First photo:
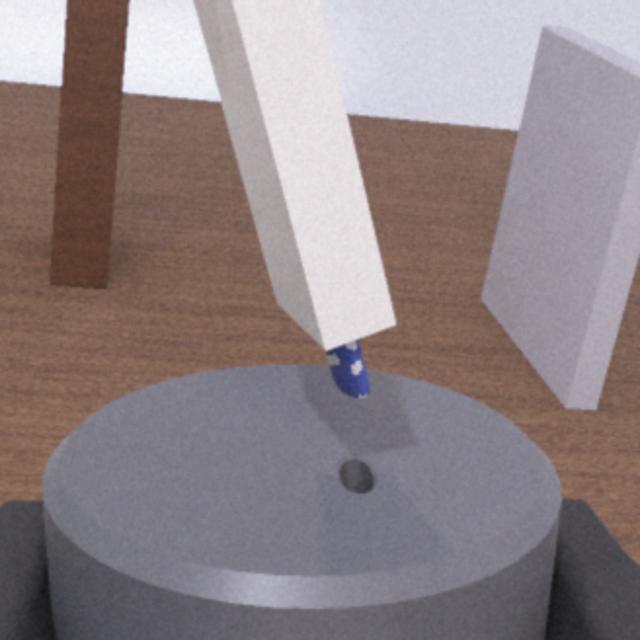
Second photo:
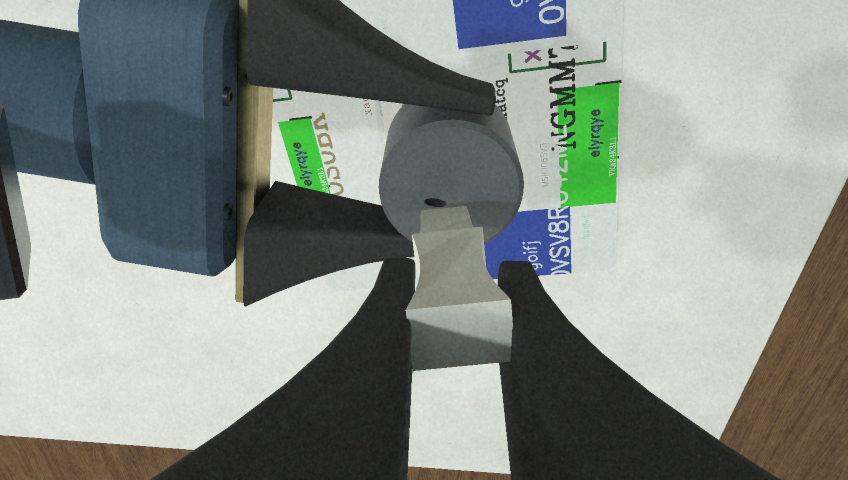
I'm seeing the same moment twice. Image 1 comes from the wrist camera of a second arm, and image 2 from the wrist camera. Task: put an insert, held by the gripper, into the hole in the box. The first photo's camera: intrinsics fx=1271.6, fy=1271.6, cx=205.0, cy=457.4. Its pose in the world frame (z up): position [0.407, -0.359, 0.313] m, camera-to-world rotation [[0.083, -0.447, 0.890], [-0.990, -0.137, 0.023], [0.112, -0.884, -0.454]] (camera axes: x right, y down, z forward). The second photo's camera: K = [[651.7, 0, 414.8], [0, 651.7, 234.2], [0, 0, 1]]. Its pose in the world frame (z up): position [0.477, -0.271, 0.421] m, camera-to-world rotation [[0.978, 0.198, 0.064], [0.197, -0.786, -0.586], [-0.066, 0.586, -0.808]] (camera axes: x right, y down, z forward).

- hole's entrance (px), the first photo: (356,473)
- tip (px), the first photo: (351,384)
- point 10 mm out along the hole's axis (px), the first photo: (362,348)
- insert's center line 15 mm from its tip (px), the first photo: (302,193)
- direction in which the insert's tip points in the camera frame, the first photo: [0.28, 0.86, 0.44]
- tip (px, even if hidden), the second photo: (443,213)
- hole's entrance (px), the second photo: (435,203)
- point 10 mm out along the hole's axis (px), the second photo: (435,220)
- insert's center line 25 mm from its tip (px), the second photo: (447,235)
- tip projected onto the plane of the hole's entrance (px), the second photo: (443,203)
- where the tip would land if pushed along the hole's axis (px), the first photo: (348,460)
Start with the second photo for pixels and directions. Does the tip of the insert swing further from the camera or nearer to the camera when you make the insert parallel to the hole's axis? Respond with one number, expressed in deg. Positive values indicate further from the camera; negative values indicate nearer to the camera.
-15
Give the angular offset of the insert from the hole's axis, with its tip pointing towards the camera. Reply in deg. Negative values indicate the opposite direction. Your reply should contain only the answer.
-15
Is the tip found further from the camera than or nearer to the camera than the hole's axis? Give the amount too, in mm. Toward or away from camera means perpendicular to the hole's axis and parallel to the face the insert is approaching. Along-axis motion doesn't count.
0 mm
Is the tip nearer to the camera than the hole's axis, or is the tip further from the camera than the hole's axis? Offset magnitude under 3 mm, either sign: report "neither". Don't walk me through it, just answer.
neither
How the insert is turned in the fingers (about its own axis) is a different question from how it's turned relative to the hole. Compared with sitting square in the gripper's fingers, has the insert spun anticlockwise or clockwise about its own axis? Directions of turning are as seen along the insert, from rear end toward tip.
anticlockwise
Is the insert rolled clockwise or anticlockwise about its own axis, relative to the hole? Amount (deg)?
15° anticlockwise
